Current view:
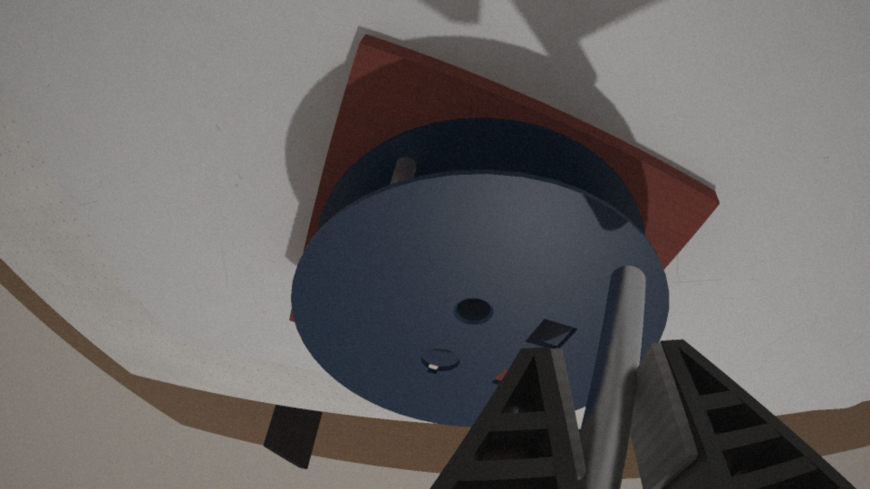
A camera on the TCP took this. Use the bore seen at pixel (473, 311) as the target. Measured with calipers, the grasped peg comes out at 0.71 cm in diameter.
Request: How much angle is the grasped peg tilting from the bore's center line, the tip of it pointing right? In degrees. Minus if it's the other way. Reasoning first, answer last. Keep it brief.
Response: Tip at (628,280)
30 mm back along its center line: (610,404)
If it were straight, that would be at (664,418)
The difference has a component of 56.1 px left
At about 6.49 px/mm, that's 56.1 / 6.49 = 8.6 mm
Its rear end leans asin(8.6 / 30) = 17° that way, so its tip points right
So: 17
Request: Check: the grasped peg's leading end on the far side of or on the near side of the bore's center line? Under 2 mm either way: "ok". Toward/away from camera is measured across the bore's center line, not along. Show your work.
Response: Tip at (628,280), bore at (473,311)
Gap along the axis ≈ 11.1 mm
Pushed straight in, it lands at (616,243)
Its miss has a component of 49.7 px to the near side
Scale that way ≈ 3.18 px/mm
Offset = 49.7 / 3.18 = 15.6 mm
So: near side
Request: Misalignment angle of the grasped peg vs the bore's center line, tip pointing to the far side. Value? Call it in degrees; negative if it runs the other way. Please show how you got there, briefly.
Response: If it were straight, the grasped peg would be seen about 47° from end-on
It's seen about 38° from end-on
Its rear end leans 47 - 38 = 9° to the near side, so its tip points to the far side
So: 9
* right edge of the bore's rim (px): (490,310)
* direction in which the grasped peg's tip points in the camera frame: [0.39, -0.54, 0.74]
